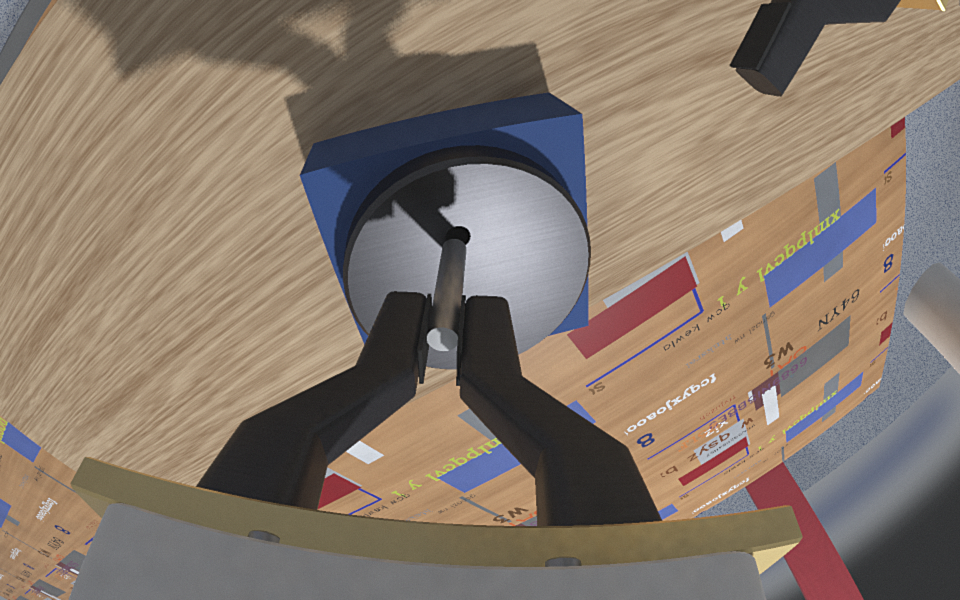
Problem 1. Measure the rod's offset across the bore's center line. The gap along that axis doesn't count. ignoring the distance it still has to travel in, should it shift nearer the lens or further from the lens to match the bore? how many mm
nearer the lens, 1.7 mm
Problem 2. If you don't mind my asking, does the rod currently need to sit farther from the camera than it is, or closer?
closer
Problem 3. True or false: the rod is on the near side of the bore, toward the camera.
False
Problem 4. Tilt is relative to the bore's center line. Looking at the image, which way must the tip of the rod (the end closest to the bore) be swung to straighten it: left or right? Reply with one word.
left
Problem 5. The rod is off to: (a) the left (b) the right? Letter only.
a
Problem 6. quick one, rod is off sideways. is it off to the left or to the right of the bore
to the left
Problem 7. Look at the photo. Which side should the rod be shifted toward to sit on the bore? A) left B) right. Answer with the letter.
B
